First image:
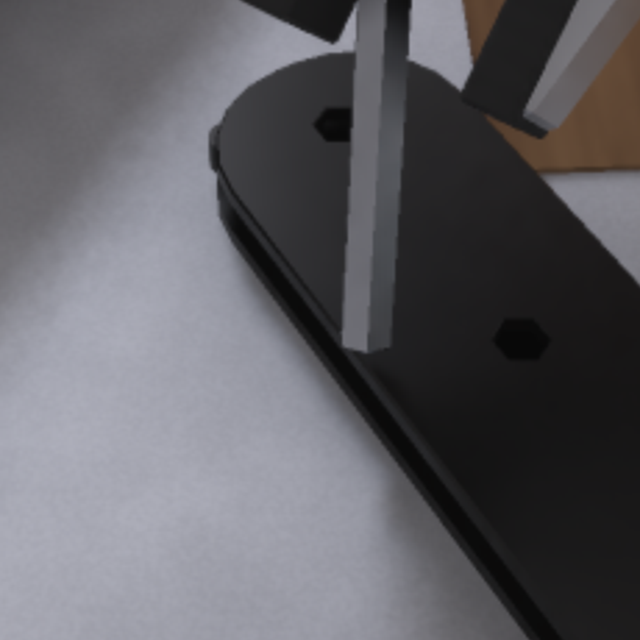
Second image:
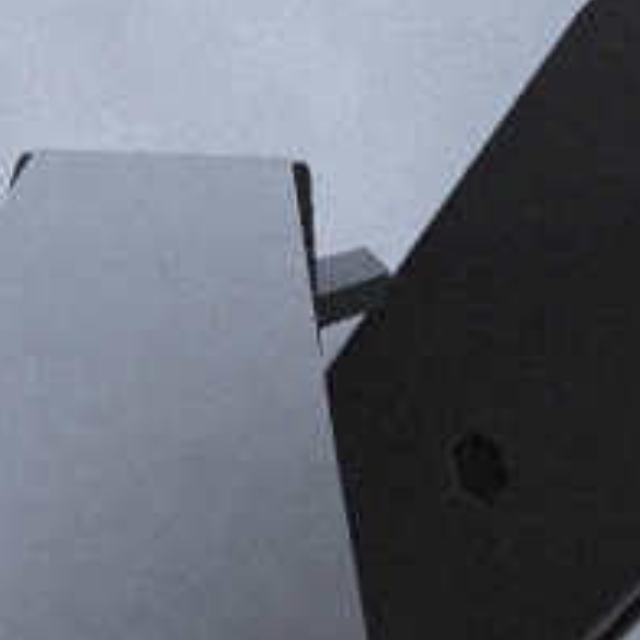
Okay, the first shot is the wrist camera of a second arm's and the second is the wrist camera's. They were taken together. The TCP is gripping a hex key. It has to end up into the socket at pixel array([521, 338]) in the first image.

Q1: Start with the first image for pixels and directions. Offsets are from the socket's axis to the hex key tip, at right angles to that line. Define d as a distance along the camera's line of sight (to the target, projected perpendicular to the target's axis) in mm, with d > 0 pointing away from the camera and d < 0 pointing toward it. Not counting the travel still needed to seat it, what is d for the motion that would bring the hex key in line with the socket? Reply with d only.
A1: 6.6
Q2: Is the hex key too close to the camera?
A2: Yes.
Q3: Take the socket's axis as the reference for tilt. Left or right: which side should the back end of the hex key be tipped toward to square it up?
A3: Right
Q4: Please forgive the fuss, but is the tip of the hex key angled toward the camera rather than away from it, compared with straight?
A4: Yes
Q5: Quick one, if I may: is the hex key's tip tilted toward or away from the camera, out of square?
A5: Toward
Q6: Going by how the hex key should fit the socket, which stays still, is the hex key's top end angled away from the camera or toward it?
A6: The top end is angled 26 degrees away from the camera.
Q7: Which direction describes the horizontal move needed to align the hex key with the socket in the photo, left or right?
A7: Right
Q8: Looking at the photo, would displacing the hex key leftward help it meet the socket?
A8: No
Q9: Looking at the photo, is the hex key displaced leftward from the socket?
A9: Yes
